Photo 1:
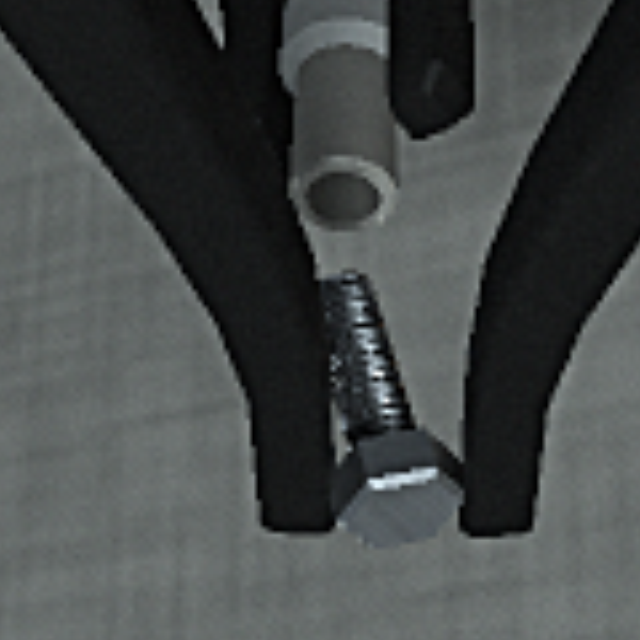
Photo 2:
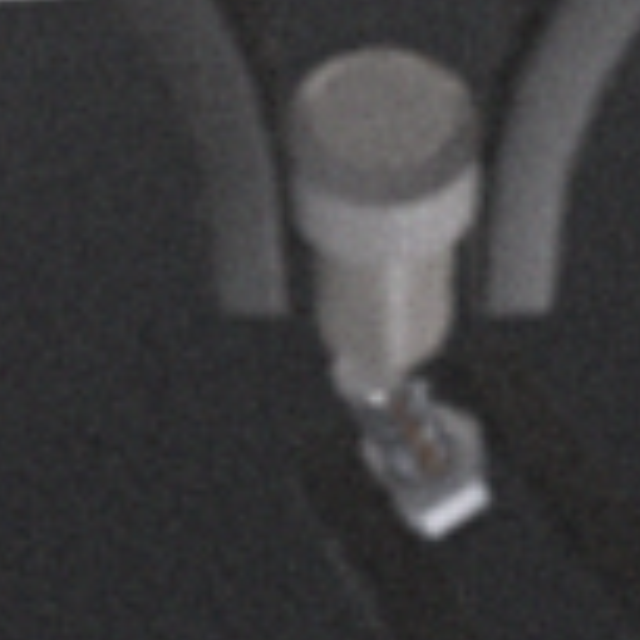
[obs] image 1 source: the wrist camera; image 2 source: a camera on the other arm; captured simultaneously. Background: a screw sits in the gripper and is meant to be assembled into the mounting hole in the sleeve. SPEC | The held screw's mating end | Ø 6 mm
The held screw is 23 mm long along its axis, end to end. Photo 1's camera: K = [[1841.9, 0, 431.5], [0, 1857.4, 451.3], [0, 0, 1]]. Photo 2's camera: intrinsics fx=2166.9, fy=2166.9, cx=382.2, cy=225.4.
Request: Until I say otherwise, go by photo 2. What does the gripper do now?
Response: Tilt the screw's rear end 13 degrees left and 6 degrees to the near side, pivoting on its leading end. Move the screw 0.9 mm right and 1.5 mm to the near side. Then push it straight in.
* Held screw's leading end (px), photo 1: (340, 293)
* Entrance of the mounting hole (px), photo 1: (343, 198)
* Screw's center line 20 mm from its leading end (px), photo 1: (394, 481)
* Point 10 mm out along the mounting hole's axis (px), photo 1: (340, 286)
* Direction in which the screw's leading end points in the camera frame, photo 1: [-0.24, -0.78, 0.57]
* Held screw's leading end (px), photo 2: (370, 365)
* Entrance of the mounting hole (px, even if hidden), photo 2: (382, 315)
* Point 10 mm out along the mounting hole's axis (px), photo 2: (382, 385)
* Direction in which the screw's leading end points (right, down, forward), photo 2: [-0.22, -0.47, -0.86]
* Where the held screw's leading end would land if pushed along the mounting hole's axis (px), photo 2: (370, 298)
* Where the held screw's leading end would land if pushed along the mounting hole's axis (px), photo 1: (342, 211)
